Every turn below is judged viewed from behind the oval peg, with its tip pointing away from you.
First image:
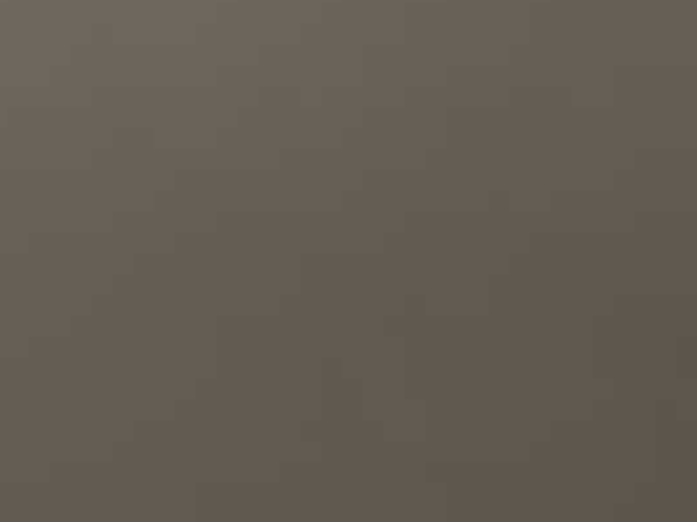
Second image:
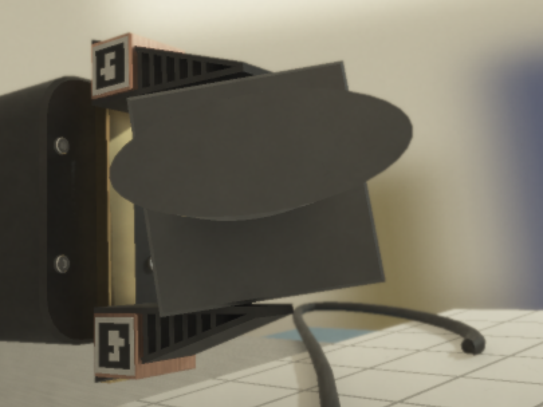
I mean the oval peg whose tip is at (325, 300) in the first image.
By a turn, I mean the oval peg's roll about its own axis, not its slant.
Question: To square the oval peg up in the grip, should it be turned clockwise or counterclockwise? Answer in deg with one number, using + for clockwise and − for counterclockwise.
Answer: -6.9
